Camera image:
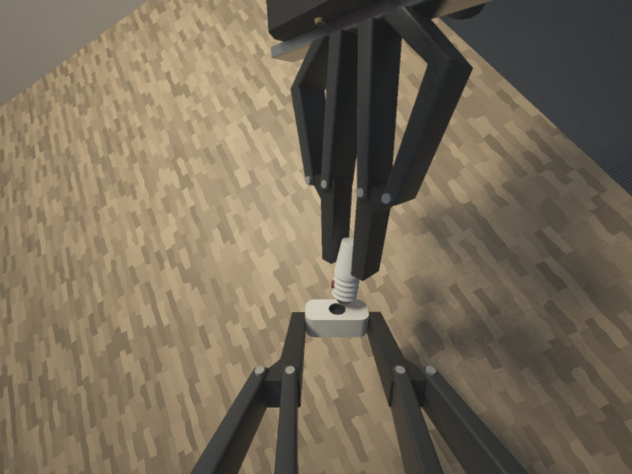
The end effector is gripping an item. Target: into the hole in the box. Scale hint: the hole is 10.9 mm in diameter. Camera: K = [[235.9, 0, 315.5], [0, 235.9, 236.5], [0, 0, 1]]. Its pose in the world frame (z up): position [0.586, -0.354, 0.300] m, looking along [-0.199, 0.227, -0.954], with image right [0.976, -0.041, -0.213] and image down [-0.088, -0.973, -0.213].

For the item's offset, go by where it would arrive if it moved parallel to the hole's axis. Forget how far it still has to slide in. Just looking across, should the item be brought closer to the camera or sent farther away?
closer

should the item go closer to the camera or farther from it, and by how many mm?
closer to the camera, 2.8 mm

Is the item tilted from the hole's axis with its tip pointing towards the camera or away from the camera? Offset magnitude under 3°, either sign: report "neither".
towards

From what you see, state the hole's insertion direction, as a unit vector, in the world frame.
[-0.16, -0.78, -0.60]

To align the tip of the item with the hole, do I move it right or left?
left

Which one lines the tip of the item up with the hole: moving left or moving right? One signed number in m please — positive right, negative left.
-0.0041

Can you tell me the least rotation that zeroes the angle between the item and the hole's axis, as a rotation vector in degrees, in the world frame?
[7, -4, 3]

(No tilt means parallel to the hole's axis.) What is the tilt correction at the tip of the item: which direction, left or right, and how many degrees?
Right, 5.2°

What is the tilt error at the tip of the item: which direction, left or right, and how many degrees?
Left, 5.2°

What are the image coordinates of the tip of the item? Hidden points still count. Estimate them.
(343, 300)

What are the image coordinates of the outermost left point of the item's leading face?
(336, 299)

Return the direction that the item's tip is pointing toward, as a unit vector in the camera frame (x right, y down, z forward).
[-0.10, 0.94, 0.32]

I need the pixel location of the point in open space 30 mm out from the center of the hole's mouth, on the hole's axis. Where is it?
(338, 273)

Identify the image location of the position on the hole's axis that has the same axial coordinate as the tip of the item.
(337, 302)

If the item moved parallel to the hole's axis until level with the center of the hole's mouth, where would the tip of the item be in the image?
(343, 306)

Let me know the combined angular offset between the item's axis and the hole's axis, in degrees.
8.8
